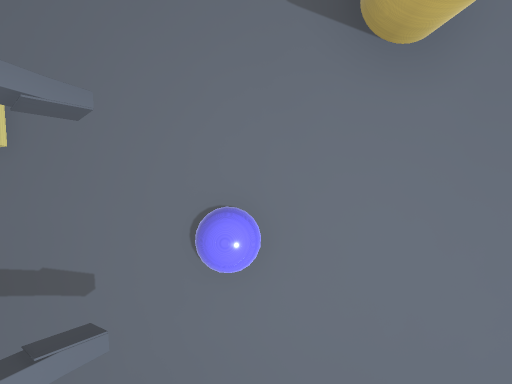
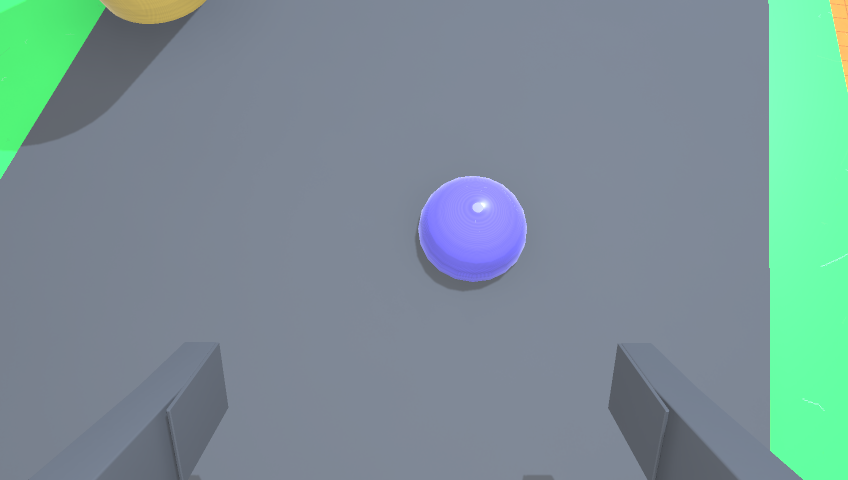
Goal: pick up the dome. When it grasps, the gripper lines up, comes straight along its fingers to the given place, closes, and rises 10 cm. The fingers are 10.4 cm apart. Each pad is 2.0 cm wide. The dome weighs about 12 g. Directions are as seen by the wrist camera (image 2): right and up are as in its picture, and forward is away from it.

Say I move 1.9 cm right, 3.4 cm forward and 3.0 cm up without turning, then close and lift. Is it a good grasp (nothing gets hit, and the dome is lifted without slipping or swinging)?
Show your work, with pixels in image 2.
Open fingertips: (320, 258) and (630, 259)
Their height above the table: 2.6 cm
Way in: clear.
Between the pads: nothing. They close 1.2 cm short of it.
Answer: No.

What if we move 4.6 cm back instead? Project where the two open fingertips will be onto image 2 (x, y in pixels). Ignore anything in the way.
(121, 445) and (708, 446)
